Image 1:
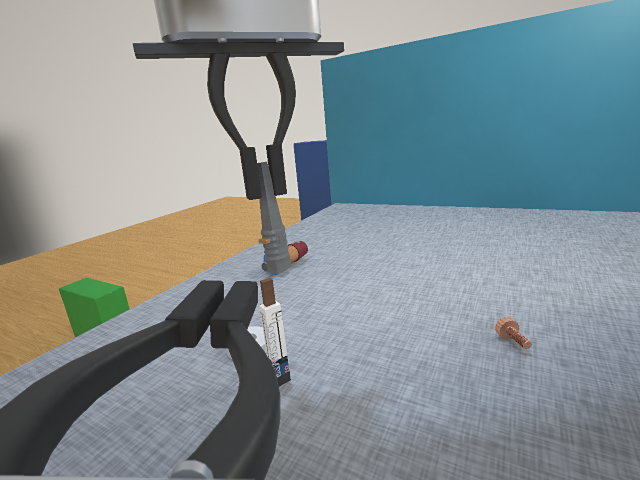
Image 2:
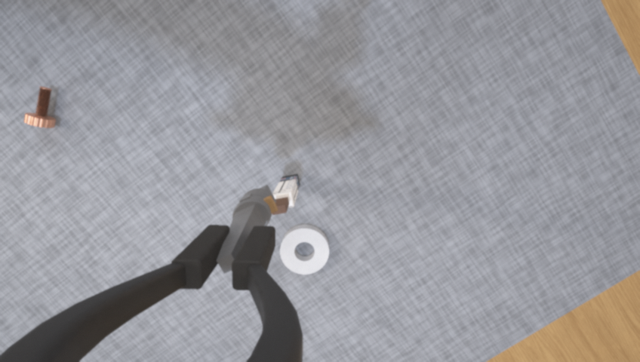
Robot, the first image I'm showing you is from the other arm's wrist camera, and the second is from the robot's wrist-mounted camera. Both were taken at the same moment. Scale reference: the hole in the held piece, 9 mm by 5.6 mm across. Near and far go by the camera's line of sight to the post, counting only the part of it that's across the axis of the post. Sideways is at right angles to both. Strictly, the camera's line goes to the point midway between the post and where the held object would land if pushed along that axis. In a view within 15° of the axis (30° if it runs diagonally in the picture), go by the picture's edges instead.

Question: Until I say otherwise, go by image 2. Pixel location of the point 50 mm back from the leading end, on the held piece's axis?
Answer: (243, 232)

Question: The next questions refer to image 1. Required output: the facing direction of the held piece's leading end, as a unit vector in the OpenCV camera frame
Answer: [0.14, 0.95, 0.27]

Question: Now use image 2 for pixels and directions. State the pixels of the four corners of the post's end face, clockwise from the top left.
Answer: (270, 207), (284, 204), (286, 212), (272, 215)

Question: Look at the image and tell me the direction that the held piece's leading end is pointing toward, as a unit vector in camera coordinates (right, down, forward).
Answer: [-0.03, -0.23, 0.97]

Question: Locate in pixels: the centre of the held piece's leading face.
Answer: (260, 198)

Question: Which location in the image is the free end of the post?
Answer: (278, 210)

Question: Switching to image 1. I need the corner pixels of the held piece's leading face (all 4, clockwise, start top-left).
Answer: (267, 272), (281, 265), (292, 267), (278, 274)

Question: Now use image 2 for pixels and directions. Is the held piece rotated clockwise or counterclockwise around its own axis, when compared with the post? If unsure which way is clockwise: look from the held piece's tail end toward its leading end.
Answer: Counterclockwise

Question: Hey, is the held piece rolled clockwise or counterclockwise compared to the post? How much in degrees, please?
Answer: Counterclockwise, 15 degrees

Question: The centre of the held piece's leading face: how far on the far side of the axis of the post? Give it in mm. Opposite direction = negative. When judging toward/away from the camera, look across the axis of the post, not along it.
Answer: -4.0

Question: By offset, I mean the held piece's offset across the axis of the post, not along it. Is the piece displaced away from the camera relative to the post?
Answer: No

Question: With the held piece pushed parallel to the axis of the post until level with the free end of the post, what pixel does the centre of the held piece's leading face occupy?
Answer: (263, 194)

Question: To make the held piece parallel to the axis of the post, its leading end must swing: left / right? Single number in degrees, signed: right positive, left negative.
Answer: 3

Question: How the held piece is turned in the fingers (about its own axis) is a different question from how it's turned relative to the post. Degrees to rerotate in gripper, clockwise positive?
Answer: +27°

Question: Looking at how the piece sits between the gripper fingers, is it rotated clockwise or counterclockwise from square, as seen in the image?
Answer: Counterclockwise

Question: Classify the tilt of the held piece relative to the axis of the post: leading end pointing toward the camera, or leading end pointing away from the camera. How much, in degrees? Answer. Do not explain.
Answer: Toward, 1 degree

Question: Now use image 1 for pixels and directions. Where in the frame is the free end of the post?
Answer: (266, 280)

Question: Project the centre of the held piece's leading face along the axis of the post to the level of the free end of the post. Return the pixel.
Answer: (281, 281)

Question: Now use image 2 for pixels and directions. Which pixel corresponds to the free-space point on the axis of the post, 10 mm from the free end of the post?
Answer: (276, 214)

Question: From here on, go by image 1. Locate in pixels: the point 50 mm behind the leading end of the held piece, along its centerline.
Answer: (268, 202)

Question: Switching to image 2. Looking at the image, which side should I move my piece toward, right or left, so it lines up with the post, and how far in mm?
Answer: Right, 12.4 mm

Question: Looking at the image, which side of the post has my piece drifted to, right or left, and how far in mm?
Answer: Left, 12.4 mm

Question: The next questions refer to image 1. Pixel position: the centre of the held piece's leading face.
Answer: (279, 269)

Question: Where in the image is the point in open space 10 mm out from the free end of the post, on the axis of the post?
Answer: (264, 267)
